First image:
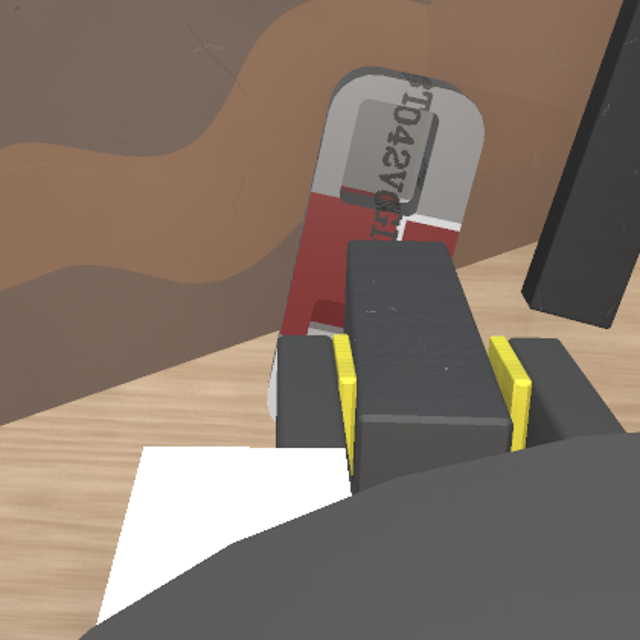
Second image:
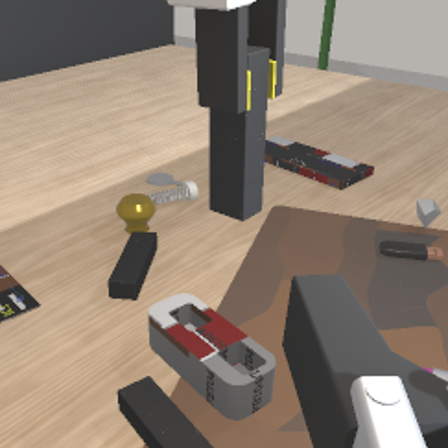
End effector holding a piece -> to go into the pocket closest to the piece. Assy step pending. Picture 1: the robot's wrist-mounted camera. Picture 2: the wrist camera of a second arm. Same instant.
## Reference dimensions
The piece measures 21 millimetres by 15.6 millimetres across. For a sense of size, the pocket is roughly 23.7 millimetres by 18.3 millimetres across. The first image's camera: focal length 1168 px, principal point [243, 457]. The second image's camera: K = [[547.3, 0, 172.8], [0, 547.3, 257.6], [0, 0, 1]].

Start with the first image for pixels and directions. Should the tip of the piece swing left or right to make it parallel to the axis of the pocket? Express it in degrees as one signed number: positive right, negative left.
0
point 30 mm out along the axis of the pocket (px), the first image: [394, 180]
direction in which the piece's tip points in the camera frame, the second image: [0.04, 0.86, 0.52]
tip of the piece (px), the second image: [235, 210]
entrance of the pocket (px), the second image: [241, 357]

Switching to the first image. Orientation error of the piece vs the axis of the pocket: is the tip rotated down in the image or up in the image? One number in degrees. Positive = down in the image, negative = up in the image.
-1

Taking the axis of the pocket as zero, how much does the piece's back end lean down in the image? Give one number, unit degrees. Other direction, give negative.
1

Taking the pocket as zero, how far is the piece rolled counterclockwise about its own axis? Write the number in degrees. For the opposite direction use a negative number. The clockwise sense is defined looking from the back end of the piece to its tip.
11

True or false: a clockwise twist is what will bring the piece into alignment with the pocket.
True
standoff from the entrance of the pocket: 87.4 mm
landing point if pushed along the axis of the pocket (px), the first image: [377, 204]
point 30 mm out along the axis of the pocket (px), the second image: [244, 314]

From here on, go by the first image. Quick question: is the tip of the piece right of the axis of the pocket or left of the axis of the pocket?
left

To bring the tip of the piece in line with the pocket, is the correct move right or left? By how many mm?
right, 2.1 mm
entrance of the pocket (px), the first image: [388, 158]
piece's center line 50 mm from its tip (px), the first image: [413, 420]
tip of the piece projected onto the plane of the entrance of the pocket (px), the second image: [228, 347]
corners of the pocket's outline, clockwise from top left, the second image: [215, 352], [239, 339], [268, 362], [243, 376]

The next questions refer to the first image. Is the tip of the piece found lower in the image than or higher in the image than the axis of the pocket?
lower
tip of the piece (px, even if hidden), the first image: [393, 304]
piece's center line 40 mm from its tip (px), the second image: [237, 130]
